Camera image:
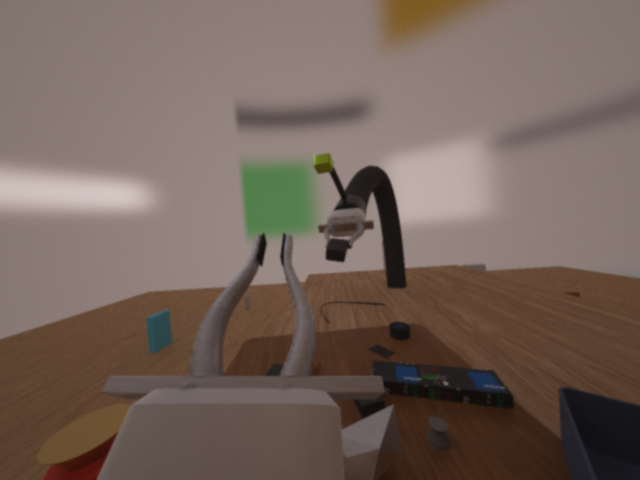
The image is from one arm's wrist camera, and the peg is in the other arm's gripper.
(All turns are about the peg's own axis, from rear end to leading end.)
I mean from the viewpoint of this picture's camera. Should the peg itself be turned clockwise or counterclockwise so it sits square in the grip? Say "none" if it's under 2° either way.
Counterclockwise
